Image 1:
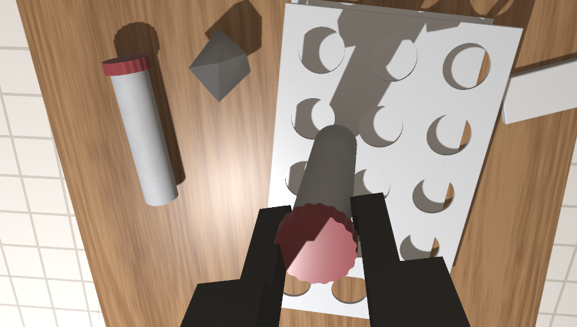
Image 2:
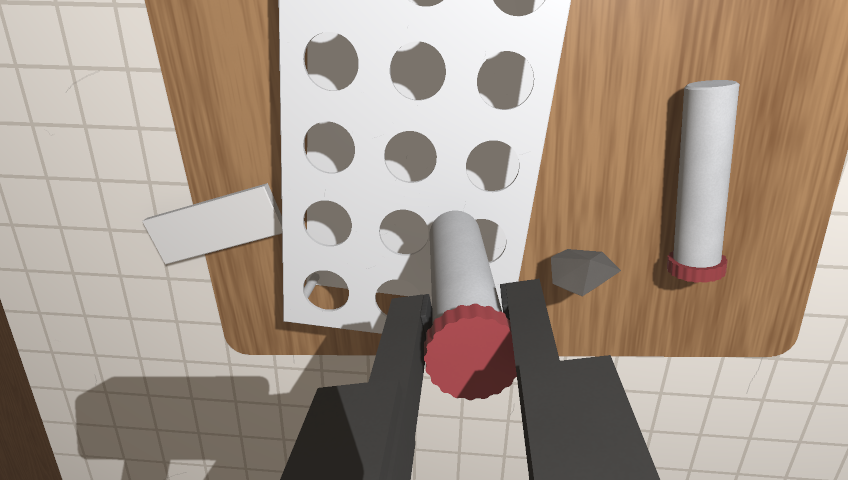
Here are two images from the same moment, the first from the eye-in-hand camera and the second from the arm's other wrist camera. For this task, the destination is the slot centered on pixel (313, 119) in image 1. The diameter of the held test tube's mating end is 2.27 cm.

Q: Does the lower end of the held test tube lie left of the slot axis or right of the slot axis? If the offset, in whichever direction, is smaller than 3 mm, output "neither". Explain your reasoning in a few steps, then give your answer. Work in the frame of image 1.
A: Tip at (335, 144), slot at (313, 119)
Gap along the axis ≈ 12.8 mm
Pushed straight in, it lands at (335, 135)
Its miss has a component of 22.4 px right
Scale that way ≈ 1.81 px/mm
Offset = 22.4 / 1.81 = 12.4 mm
So: right

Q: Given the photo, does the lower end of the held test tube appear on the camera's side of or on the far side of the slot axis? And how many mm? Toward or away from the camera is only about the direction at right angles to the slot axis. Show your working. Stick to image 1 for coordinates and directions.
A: Image 1: tip at (335, 144), slot at (313, 119)
Image 2: tip at (454, 233), slot at (481, 242)
Let g be the gap along the axis, d the offset away from image 1's camera, and s the offset to the right in image 1
s ≈ 12.4 mm
In image 1 it looks 12.1 mm out along the axis: 0.31 g + 0.95 d - 0.08 s = 12.1
In image 2 it looks -4.4 mm out along the axis: 0.4 g - 0.92 d - 0.06 s = -4.4
Solving: g = 12.9 mm, d = 9.6 mm
So: far side, 9.6 mm

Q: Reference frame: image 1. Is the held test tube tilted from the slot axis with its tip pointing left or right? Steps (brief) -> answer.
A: Tip at (335, 144)
50 mm back along its center line: (327, 186)
If it were straight, that would be at (337, 186)
The difference has a component of 10.2 px left
At about 2.33 px/mm, that's 10.2 / 2.33 = 4.4 mm
Its tail end leans asin(4.4 / 50) = 5° that way, so its tip points right
So: right

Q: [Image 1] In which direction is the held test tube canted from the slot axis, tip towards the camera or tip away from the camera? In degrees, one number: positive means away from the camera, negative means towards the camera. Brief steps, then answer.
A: If it were straight, the held test tube would be seen about 21° from end-on
It's seen about 22° from end-on
Its tail end leans 22 - 21 = 1° away from the camera, so its tip points towards the camera
So: -1

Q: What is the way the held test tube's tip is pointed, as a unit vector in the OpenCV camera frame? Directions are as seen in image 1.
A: [0.17, -0.41, 0.90]

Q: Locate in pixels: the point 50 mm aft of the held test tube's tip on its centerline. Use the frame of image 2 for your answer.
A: (462, 284)

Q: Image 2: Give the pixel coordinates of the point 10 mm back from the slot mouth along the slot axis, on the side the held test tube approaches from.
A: (481, 250)

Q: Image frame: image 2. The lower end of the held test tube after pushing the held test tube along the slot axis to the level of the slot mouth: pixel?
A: (455, 223)
